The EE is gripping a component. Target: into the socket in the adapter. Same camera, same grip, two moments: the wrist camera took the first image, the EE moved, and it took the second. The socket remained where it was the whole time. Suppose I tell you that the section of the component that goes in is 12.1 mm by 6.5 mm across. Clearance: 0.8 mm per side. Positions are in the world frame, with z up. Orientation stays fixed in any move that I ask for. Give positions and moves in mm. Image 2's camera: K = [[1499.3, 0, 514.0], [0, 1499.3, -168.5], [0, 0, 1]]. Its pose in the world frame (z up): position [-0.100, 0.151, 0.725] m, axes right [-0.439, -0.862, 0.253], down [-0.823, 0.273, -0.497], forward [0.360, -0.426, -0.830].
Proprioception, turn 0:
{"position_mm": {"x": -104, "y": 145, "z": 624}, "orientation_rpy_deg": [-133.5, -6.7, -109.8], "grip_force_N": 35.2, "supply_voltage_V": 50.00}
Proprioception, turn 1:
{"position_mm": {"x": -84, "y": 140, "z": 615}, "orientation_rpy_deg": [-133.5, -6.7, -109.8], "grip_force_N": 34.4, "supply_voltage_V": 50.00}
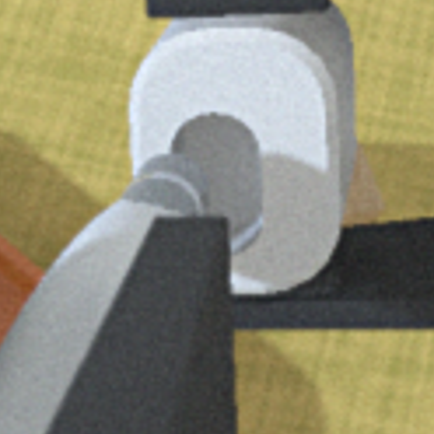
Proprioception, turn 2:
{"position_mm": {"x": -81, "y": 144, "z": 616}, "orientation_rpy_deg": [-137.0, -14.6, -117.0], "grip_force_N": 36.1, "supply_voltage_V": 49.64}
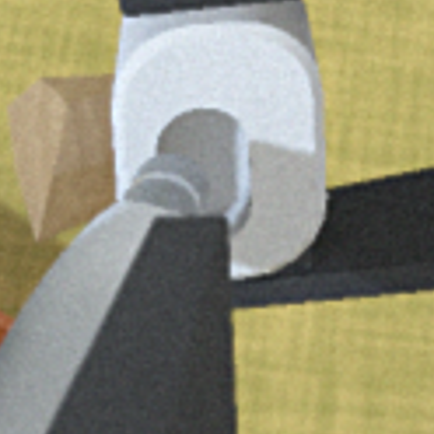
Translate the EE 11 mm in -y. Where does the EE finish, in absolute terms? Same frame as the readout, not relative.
{"x": -81, "y": 133, "z": 616}

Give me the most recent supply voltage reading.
49.64 V
